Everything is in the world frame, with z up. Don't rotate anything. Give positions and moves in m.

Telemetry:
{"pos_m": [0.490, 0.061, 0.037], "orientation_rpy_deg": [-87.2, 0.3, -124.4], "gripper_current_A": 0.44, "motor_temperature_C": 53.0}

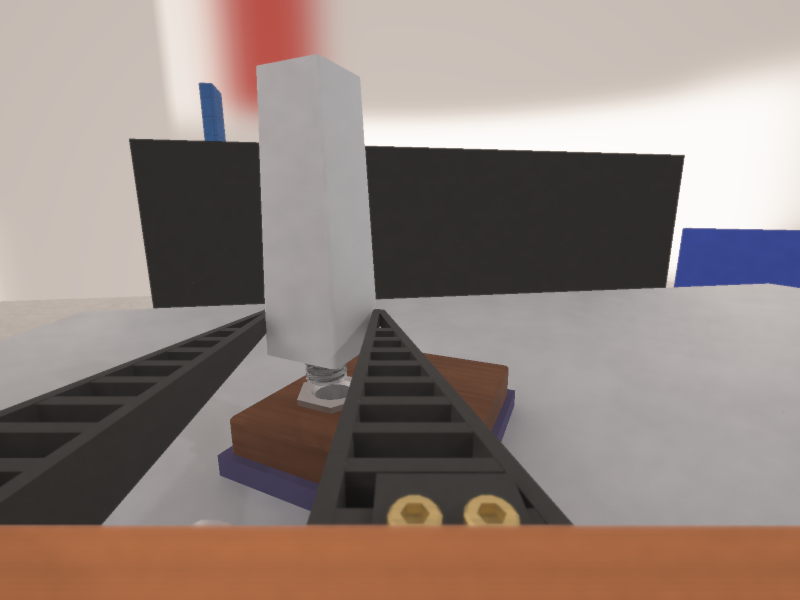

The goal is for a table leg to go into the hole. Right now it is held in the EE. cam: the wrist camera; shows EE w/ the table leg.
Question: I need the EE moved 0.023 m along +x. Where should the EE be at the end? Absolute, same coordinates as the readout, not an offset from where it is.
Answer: [0.513, 0.061, 0.037]
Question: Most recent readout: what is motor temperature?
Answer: 53.0 C
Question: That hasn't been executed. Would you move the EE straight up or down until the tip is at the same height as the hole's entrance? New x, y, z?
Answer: [0.490, 0.061, 0.023]
